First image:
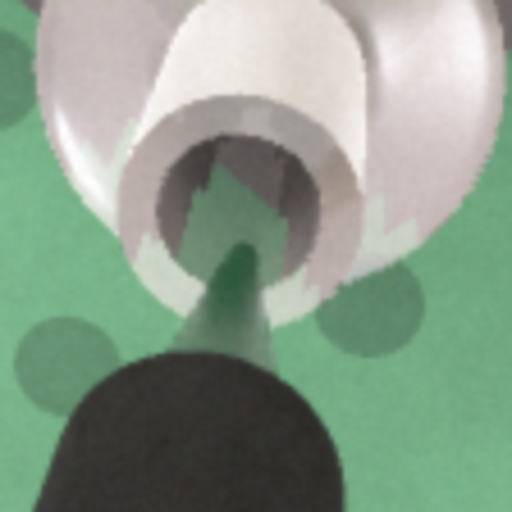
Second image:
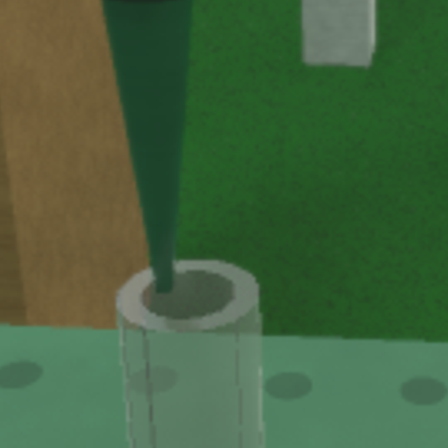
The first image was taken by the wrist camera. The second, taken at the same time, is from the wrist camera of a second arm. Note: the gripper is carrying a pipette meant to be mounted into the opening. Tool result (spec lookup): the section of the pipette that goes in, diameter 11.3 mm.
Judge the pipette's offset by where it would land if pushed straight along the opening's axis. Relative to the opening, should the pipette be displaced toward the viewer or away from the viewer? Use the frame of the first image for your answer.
Toward the viewer
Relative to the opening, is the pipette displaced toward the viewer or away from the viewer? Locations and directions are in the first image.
Away from the viewer
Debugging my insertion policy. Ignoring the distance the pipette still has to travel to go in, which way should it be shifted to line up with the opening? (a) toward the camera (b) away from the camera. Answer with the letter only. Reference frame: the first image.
a
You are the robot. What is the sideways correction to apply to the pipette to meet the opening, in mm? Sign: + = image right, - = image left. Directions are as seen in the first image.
-0.9 mm
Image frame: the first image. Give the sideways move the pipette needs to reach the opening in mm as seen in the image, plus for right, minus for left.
-0.9 mm
